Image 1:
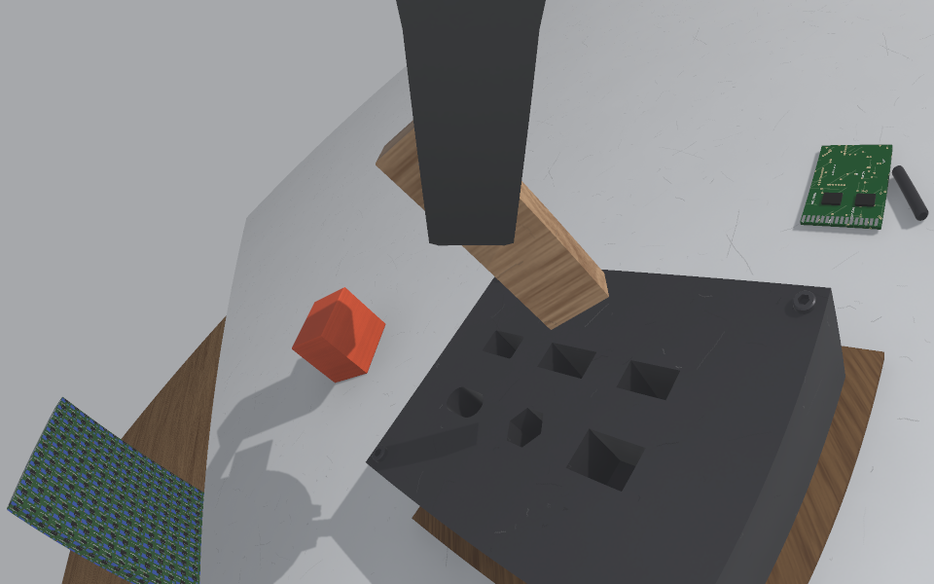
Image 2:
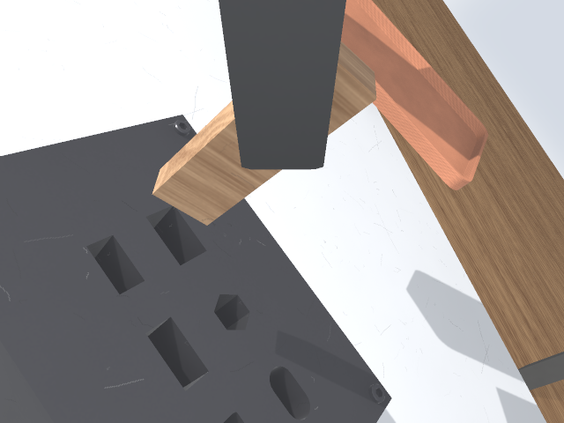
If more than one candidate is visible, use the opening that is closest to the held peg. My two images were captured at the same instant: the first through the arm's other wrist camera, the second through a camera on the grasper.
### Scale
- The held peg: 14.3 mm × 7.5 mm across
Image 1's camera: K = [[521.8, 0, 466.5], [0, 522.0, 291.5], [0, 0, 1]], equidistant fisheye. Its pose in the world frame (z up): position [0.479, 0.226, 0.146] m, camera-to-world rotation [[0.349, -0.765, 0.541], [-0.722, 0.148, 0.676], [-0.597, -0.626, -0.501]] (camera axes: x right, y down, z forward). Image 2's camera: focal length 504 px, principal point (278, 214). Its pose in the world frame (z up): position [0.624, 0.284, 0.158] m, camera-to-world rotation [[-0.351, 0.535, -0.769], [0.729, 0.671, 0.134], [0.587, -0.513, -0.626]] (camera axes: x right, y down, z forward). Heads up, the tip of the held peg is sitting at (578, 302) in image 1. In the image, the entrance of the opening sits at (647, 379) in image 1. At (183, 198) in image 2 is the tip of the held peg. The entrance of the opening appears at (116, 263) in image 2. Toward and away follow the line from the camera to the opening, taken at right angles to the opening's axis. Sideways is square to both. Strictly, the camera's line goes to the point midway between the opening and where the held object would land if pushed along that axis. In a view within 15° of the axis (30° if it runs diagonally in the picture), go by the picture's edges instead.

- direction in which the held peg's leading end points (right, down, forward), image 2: [-0.66, 0.44, 0.60]
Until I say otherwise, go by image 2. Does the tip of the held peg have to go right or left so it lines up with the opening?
left
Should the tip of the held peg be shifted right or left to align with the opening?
left
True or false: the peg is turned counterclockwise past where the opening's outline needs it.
True
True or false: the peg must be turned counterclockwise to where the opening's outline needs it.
False
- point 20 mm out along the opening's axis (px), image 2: (148, 225)
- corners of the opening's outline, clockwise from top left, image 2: (86, 246), (112, 234), (144, 280), (119, 294)
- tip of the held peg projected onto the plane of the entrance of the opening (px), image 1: (640, 384)
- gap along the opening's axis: 33.0 mm
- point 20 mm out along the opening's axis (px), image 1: (614, 332)
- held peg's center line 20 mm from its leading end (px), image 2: (238, 151)
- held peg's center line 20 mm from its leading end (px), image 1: (517, 239)
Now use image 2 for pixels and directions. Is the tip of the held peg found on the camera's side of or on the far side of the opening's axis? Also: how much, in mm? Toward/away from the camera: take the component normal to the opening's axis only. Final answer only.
1.3 mm to the far side
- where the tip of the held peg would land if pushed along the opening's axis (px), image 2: (124, 264)
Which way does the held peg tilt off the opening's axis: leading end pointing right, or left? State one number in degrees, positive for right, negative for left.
-6
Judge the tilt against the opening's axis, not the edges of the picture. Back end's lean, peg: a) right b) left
a
